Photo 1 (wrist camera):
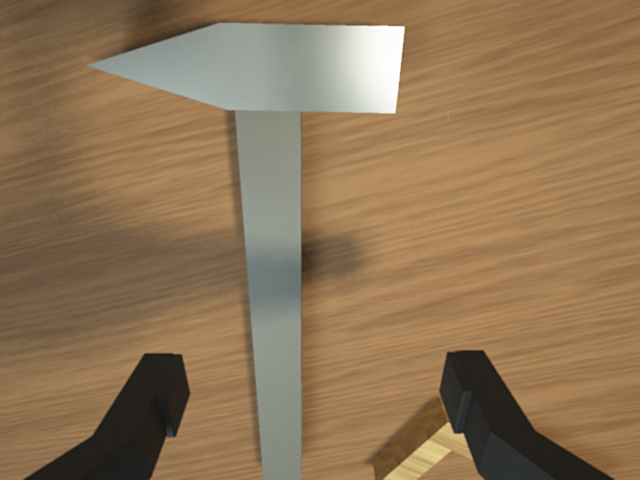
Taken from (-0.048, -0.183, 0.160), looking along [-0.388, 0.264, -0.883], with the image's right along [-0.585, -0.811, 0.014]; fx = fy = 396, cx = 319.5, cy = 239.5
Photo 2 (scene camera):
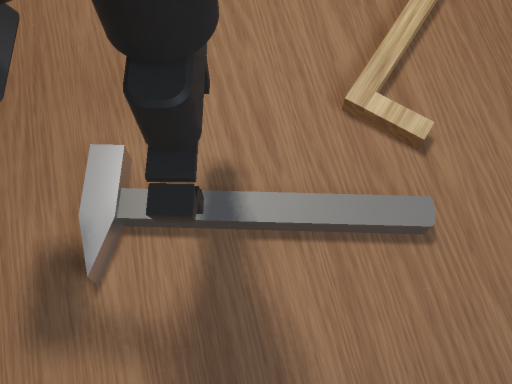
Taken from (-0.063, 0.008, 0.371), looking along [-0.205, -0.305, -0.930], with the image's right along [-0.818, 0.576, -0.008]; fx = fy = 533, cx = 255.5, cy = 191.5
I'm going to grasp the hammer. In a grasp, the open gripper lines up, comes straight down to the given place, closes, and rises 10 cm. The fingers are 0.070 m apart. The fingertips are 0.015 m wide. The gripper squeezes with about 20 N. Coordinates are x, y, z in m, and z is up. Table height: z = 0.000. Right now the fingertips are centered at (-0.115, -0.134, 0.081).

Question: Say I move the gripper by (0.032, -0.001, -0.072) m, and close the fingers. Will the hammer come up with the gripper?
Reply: Yes
